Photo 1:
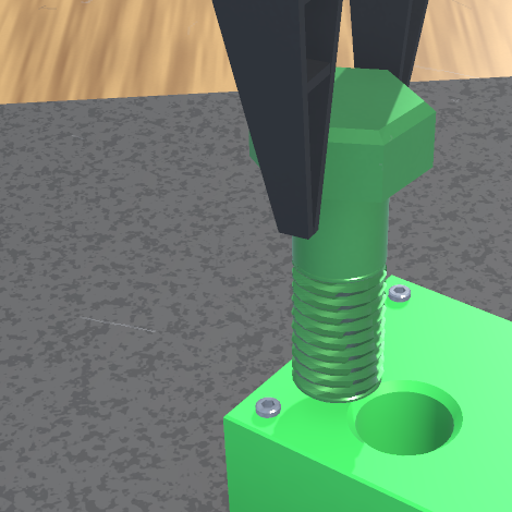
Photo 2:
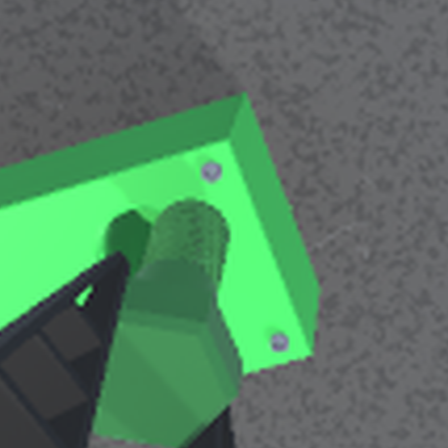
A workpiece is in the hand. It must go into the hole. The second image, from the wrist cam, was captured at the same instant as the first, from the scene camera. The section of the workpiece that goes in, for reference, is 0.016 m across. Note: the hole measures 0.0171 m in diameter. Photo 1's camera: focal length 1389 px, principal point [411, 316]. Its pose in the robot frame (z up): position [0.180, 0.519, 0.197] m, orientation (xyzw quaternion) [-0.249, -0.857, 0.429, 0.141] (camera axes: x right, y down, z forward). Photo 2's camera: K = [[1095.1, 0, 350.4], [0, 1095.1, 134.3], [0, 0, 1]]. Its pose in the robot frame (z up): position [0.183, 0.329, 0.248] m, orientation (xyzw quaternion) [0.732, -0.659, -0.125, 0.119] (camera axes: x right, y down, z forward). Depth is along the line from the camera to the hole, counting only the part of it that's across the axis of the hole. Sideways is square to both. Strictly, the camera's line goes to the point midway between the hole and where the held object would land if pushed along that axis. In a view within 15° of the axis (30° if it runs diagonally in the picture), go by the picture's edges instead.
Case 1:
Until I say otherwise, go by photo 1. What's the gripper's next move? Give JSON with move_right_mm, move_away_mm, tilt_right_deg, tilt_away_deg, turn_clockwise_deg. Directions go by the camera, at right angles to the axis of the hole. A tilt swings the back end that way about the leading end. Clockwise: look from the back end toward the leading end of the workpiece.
{"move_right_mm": 11.7, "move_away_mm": -5.7, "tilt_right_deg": -1, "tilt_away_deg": -3, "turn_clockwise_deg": 0}
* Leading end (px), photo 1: [337, 377]
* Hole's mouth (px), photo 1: [404, 416]
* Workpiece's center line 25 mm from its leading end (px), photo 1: [339, 254]
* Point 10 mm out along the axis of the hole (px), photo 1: [406, 370]
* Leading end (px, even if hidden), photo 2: [192, 232]
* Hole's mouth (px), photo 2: [141, 249]
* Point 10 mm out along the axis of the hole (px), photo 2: [130, 270]
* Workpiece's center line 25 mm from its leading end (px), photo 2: [174, 295]
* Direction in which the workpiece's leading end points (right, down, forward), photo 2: [0.00, -0.38, 0.93]
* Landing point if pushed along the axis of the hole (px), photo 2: [195, 224]
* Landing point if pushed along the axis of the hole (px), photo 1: [337, 394]
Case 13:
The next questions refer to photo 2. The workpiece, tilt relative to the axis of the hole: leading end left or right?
Left
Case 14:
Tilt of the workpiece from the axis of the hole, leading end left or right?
Left
